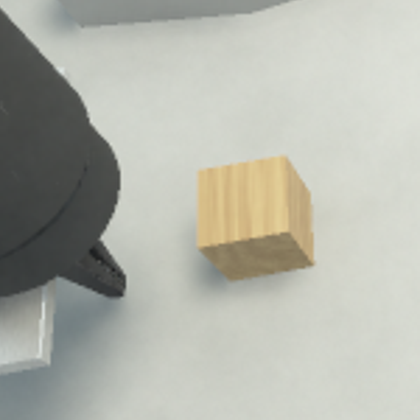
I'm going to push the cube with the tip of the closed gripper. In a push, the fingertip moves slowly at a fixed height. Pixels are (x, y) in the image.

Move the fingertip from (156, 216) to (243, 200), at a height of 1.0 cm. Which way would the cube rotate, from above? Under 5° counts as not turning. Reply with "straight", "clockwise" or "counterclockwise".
clockwise
